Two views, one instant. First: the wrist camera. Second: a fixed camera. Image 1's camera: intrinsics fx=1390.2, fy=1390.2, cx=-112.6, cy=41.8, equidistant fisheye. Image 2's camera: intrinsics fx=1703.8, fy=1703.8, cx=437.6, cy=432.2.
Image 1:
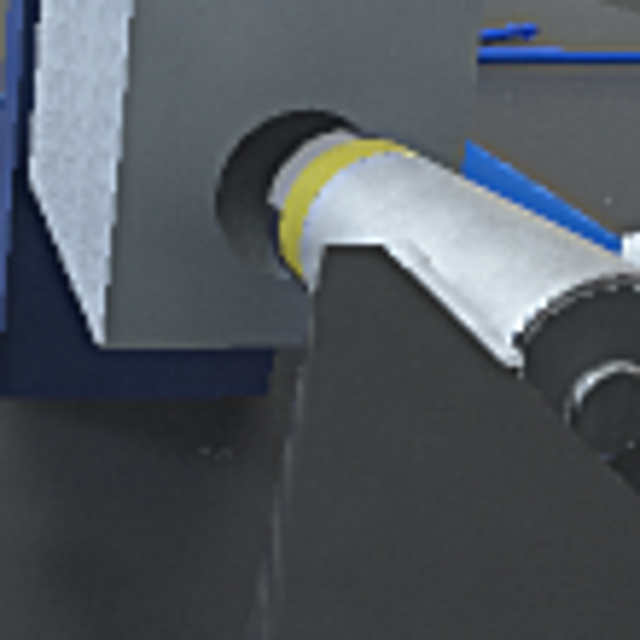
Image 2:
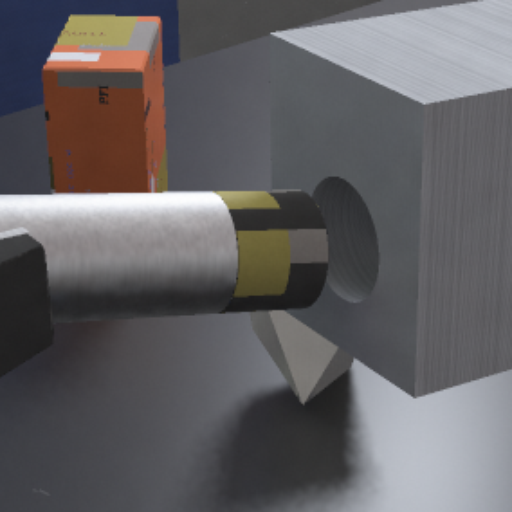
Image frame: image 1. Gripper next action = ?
Swing the held battery's tail end 4.6 degrees right and 8.5 degrees down in the image, pivoting on its leading end. Move the held battery 2.3 mm left and 1.0 mm down in the image. Then slide it straight in.
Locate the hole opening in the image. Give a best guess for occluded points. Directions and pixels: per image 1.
(299, 194)
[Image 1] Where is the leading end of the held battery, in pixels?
(345, 212)
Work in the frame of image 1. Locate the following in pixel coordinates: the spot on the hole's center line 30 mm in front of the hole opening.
(395, 296)
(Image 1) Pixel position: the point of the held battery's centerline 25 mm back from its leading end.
(418, 266)
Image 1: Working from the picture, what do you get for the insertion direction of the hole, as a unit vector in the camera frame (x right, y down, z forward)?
[-0.04, -0.23, 0.97]
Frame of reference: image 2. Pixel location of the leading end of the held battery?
(301, 249)
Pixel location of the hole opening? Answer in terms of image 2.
(343, 239)
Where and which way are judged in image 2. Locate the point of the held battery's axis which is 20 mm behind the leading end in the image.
(183, 254)
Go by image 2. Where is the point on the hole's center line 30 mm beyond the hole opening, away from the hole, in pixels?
(175, 278)
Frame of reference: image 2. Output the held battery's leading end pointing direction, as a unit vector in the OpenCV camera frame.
[0.84, -0.09, 0.53]
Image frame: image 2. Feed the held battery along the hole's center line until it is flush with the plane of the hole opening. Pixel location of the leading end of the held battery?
(351, 238)
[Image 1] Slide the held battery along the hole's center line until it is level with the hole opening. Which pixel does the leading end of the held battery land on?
(318, 185)
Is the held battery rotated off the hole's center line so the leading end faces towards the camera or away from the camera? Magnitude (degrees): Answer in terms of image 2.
0.8 degrees towards
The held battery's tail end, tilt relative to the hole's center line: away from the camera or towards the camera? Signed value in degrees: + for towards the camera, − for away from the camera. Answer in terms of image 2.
-0.8
